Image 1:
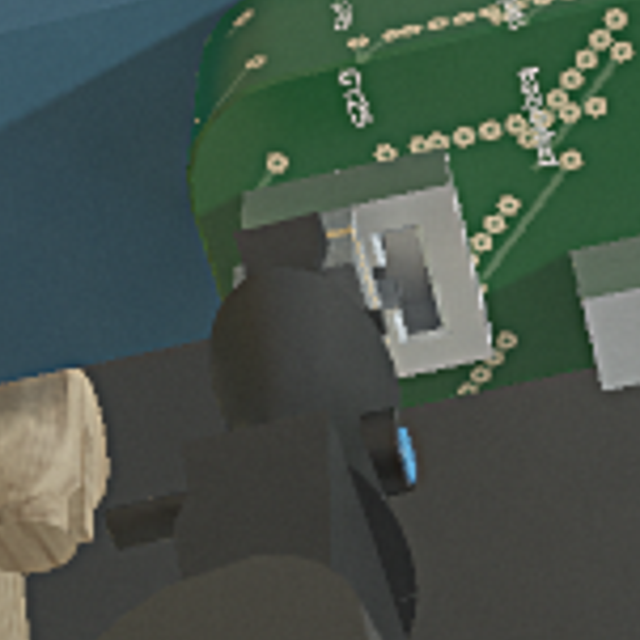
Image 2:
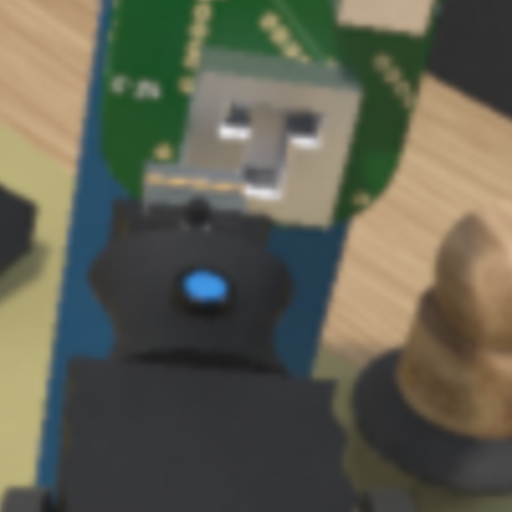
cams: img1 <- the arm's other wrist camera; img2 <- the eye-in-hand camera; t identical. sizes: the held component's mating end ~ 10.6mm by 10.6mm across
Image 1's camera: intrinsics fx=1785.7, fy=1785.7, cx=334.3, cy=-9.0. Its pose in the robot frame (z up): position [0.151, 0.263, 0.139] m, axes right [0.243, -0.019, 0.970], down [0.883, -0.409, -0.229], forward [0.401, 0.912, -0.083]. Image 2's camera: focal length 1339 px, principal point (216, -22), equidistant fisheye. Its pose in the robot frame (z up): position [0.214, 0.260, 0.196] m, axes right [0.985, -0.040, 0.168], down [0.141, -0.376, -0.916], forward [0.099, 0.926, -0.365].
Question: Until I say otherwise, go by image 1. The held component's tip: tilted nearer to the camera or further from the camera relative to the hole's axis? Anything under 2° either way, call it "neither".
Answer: neither

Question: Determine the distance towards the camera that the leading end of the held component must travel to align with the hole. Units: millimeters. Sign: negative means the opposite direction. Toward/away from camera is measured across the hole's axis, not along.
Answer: -8

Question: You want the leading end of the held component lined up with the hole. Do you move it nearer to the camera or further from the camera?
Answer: Further

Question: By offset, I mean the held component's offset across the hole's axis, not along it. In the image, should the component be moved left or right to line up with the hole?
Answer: Right

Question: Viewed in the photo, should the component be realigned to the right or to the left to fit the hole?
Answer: Right
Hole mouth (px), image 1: (370, 295)
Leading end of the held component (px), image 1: (305, 272)
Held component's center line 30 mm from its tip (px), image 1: (306, 522)
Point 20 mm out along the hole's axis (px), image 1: (379, 441)
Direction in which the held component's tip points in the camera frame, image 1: [-0.02, -0.41, 0.91]
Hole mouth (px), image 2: (267, 152)
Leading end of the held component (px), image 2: (188, 206)
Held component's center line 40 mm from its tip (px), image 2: (199, 449)
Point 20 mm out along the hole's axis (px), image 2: (282, 247)
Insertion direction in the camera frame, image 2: [-0.04, -0.38, 0.93]
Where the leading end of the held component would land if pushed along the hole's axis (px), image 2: (187, 169)
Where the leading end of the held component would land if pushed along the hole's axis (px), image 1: (304, 220)
